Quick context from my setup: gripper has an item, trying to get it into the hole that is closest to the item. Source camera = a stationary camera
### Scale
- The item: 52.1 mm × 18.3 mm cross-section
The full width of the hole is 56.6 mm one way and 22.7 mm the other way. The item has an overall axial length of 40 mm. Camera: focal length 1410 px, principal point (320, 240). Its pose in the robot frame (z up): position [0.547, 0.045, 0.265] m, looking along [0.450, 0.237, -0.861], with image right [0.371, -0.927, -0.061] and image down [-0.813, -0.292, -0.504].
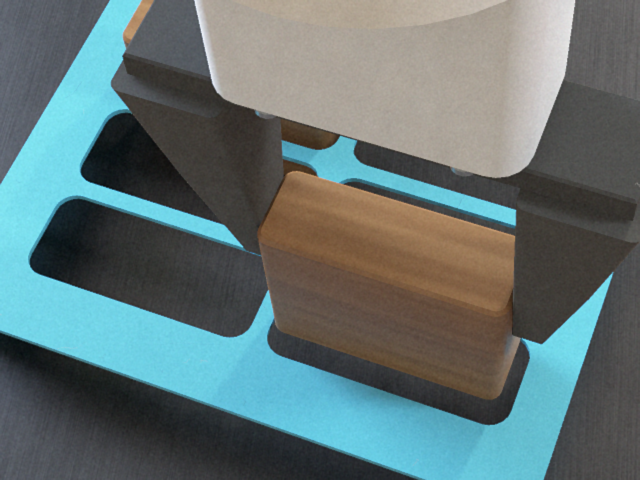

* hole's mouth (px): (397, 345)
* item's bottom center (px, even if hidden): (396, 331)
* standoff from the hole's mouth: 3 mm
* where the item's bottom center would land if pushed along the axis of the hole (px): (396, 337)
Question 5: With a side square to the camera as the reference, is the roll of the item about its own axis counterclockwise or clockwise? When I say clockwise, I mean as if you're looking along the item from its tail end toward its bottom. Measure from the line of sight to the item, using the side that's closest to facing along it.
clockwise
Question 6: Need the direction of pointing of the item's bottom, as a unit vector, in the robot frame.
[0.00, -0.01, -1.00]
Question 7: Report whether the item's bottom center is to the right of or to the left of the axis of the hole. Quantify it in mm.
0 mm
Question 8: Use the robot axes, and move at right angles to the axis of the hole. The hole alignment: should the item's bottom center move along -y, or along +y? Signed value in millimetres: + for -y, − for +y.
1
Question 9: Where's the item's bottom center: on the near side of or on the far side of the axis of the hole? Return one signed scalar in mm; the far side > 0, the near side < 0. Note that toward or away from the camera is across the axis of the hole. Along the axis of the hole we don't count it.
2
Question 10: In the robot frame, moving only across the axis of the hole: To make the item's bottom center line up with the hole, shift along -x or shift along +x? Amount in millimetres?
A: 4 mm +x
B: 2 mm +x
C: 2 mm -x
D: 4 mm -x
C
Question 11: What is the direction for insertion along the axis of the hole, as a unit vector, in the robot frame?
[0.00, 0.00, -1.00]
